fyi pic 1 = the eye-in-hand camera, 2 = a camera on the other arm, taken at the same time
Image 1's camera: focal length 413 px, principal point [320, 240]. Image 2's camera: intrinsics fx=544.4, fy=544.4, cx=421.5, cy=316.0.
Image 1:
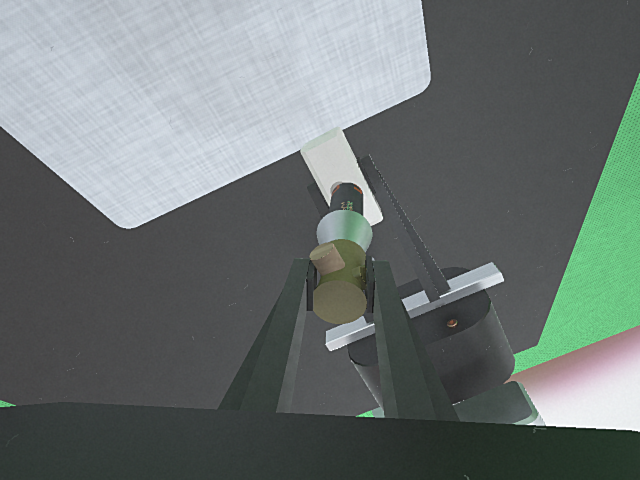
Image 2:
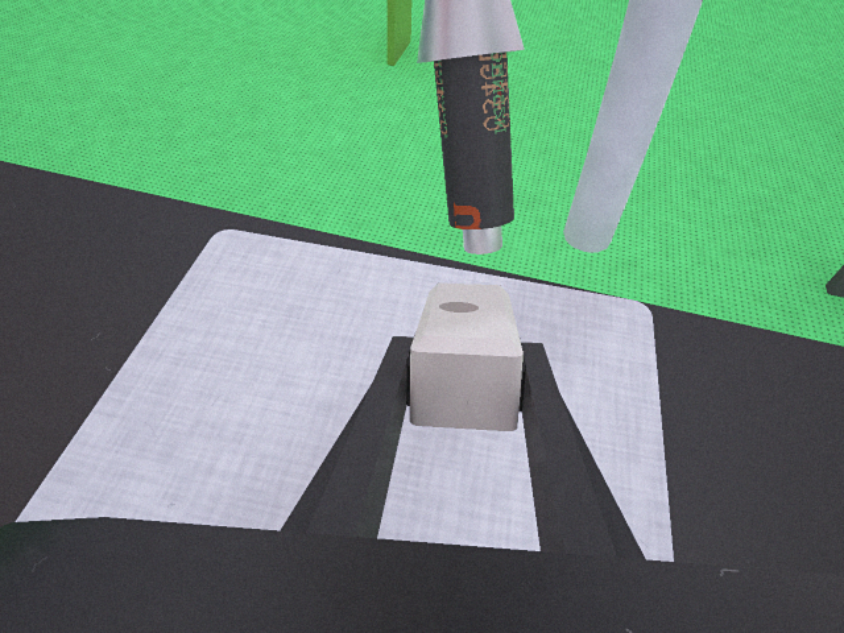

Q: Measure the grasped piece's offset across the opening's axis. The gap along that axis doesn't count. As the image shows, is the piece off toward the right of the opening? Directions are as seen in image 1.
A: Yes
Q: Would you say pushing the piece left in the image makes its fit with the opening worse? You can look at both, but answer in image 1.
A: No
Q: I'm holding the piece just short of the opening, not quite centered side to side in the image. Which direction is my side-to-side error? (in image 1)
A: Rightward.
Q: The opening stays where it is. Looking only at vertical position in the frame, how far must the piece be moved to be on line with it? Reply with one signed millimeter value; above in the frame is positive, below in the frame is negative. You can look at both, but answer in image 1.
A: -3 mm
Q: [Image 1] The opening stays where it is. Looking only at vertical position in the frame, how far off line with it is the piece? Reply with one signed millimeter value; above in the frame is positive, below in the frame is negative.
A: +3 mm
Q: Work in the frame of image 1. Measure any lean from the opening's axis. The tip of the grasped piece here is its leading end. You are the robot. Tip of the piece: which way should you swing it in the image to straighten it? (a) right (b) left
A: b
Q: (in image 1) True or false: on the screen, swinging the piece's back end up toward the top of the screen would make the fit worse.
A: False
